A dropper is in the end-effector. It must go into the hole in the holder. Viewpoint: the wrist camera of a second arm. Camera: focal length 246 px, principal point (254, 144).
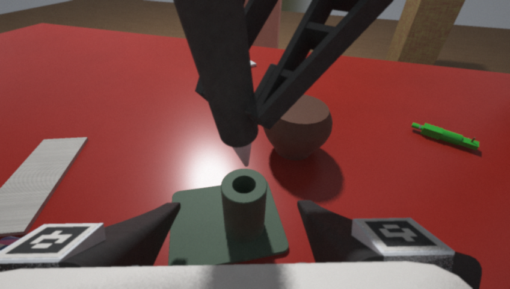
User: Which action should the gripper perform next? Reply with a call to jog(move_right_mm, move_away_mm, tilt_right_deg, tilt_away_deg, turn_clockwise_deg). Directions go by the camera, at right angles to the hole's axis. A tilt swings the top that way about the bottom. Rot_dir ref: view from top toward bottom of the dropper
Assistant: jog(-1.1, 2.1, 7, 17, 0)
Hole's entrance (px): (244, 184)
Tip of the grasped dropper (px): (246, 164)
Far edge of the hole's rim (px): (244, 175)
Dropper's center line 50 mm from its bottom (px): (225, 72)
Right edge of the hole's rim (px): (256, 184)
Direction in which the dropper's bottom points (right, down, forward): [0.08, 0.56, 0.82]
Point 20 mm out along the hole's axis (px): (243, 152)
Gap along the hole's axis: 0.015 m
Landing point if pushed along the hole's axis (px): (246, 187)
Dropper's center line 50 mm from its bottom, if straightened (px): (246, 46)
